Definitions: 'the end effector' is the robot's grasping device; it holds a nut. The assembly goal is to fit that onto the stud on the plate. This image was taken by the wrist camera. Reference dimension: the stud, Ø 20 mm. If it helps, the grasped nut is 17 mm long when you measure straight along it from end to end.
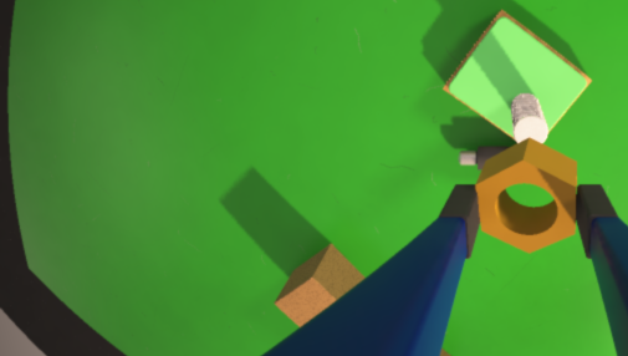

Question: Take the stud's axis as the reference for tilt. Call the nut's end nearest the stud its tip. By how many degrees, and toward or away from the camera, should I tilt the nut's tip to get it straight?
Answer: 3.7 degrees, away from the camera.
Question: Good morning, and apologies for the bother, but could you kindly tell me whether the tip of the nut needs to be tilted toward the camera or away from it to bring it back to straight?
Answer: Away
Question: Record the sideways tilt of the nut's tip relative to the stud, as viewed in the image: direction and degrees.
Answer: Right, 11.2°
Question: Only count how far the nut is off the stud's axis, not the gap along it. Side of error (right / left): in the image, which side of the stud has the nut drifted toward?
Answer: Left
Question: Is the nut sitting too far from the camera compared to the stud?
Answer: No
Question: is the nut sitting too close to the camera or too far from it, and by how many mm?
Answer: too close to the camera, 11.2 mm
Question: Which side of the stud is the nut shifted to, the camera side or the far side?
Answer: The camera side, 11.2 mm.
